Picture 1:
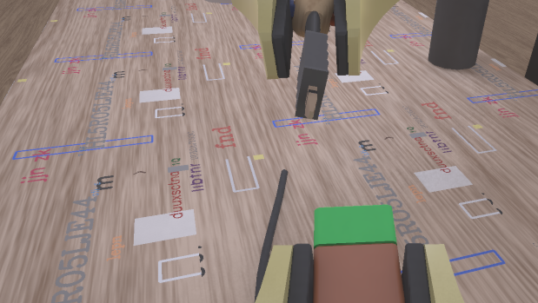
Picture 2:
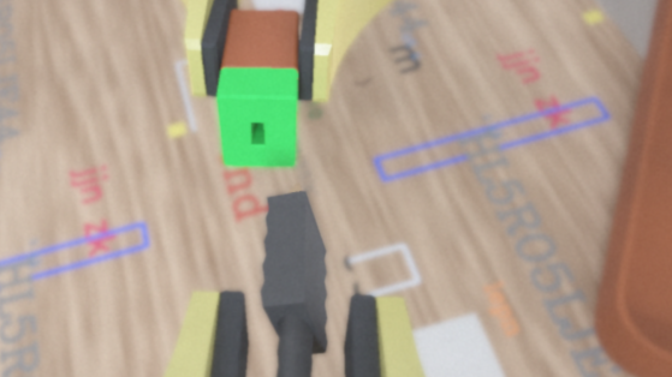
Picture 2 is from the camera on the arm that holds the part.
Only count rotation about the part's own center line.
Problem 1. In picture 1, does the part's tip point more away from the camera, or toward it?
toward

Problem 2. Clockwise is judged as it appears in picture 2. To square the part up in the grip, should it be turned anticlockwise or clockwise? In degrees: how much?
14.9° clockwise

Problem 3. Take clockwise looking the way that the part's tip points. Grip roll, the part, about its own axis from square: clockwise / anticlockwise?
anticlockwise
